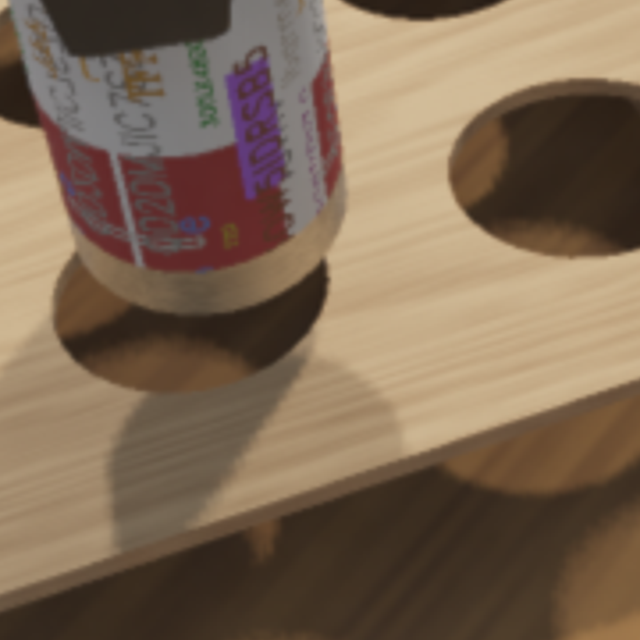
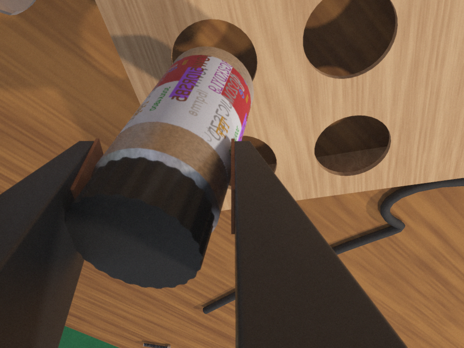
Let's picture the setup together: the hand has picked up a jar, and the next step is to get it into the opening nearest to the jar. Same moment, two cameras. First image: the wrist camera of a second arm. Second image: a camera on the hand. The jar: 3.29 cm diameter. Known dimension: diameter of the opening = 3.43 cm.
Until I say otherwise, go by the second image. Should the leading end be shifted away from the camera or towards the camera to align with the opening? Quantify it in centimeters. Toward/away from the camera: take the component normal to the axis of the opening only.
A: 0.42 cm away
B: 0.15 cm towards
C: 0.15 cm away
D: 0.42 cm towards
D
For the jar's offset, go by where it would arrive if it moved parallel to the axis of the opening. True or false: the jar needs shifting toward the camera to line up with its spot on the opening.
True
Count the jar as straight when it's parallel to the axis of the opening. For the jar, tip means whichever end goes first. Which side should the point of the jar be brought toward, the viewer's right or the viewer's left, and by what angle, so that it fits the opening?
The viewer's left, 8°
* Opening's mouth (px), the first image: [190, 289]
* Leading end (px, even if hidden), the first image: [210, 212]
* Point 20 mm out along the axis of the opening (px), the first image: [165, 166]
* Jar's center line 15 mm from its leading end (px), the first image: [194, 129]
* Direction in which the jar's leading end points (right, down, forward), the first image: [0.10, 0.69, 0.72]
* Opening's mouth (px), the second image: [214, 64]
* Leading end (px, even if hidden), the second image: [211, 87]
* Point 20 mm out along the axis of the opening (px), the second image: [209, 87]
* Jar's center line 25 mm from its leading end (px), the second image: [194, 122]
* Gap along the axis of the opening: 1.20 cm
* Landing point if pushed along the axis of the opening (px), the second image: [213, 73]
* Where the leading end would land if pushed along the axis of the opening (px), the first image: [224, 285]
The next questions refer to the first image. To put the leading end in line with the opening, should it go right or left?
Left
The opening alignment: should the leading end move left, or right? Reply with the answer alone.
Left
